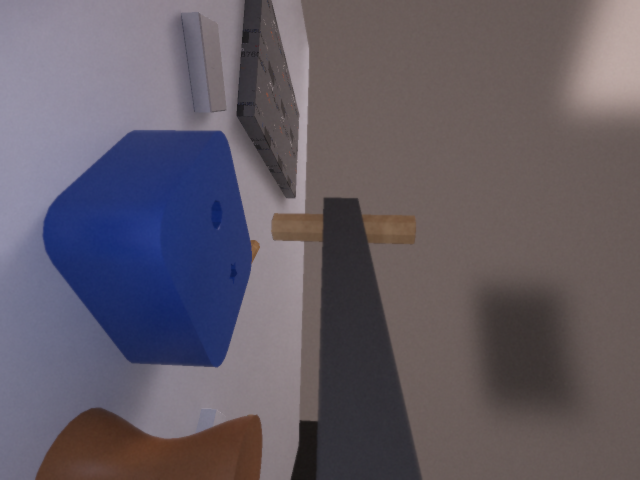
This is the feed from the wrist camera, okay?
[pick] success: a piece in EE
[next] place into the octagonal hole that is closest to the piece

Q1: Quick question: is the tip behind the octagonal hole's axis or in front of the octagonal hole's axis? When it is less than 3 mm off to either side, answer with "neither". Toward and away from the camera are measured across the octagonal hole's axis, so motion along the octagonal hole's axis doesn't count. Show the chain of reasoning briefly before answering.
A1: Tip at (274, 227), octagonal hole at (217, 214)
Gap along the axis ≈ 19.8 mm
Pushed straight in, it lands at (216, 225)
Its miss has a component of 0.8 px toward the viewer
Scale that way ≈ 1.1 px/mm
Offset = 0.8 / 1.1 = 0.7 mm
So: neither

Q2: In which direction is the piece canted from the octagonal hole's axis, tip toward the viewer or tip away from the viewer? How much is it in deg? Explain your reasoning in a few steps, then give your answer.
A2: If it were straight, the piece would be seen about 79° from end-on
It's seen about 74° from end-on
Its rear end leans 79 - 74 = 5° toward the viewer, so its tip points away from the viewer
So: away, 5°

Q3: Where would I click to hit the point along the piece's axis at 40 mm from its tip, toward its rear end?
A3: (398, 229)

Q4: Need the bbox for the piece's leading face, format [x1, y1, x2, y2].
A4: [271, 213, 278, 240]

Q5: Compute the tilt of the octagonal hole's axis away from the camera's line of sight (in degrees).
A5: 69°

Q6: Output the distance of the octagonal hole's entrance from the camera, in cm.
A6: 12.1 cm

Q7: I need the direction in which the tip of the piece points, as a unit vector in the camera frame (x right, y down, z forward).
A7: [-0.99, -0.03, 0.14]

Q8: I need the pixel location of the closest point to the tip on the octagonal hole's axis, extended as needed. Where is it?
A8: (275, 215)
